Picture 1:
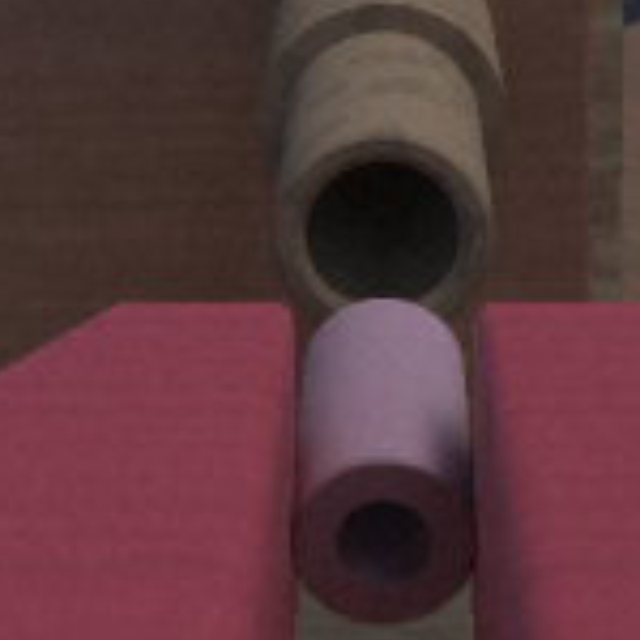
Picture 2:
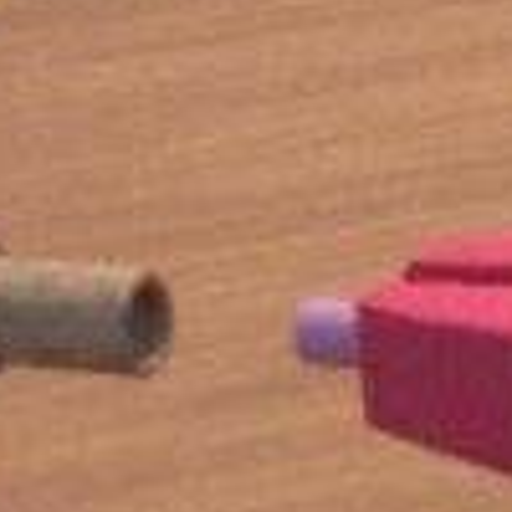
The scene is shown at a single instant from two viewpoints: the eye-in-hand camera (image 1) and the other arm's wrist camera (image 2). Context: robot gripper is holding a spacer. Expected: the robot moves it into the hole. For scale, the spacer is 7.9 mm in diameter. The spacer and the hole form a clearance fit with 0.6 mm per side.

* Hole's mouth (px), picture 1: (382, 238)
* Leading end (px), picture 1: (383, 373)
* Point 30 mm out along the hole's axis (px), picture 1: (382, 461)
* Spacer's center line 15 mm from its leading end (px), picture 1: (383, 511)
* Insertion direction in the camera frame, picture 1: [0.00, -0.27, 0.96]
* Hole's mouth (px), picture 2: (150, 323)
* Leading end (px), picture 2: (307, 332)
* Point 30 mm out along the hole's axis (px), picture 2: (374, 343)
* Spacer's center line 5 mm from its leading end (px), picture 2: (345, 335)
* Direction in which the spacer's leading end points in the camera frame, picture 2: [-0.95, -0.13, 0.28]
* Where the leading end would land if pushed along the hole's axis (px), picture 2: (149, 318)
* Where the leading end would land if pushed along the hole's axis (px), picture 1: (383, 228)
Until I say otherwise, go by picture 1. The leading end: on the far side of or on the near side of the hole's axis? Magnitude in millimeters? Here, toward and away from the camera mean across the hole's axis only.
Near side, 1 mm
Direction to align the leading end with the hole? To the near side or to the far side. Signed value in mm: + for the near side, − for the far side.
-1
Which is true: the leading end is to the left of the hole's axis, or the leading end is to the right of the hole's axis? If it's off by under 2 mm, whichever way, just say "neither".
neither
